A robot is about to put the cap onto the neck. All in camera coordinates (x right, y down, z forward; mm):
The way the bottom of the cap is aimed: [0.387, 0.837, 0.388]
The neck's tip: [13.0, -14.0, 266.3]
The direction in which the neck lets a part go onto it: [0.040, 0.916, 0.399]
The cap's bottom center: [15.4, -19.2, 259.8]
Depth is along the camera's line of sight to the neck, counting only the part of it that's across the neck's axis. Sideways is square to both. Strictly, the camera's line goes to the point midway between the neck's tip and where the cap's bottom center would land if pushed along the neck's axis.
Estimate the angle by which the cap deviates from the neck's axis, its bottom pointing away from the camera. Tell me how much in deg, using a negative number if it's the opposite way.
2
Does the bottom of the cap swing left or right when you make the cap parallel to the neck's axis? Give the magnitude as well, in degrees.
20 degrees left
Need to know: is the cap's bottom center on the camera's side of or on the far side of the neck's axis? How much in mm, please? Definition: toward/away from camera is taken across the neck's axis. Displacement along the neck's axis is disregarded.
3.8 mm to the camera's side
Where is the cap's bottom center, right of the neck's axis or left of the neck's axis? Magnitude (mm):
2.8 mm right
